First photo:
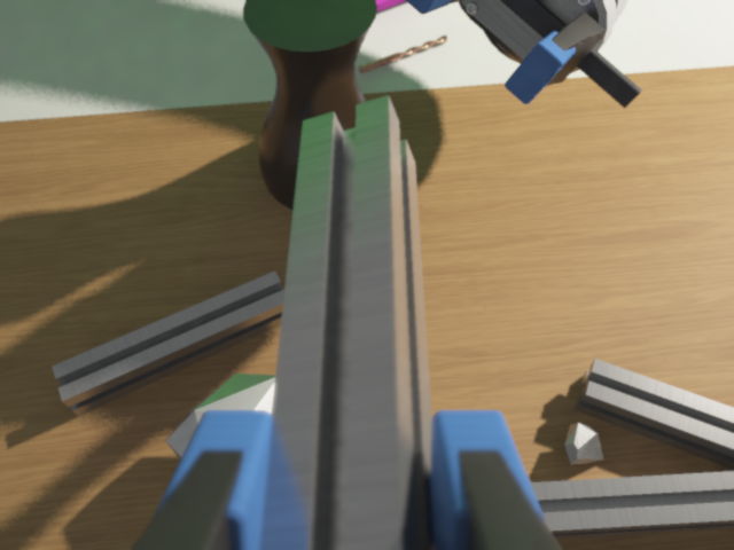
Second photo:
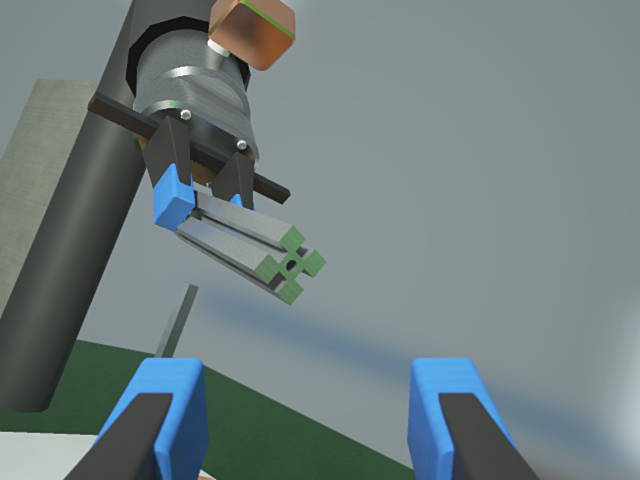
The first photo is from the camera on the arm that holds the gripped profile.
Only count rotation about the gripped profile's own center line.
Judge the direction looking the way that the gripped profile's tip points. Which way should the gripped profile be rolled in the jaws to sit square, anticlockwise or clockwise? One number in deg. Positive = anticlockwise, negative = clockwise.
-19.8

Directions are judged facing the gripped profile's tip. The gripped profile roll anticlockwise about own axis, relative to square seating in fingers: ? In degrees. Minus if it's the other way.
-19.8
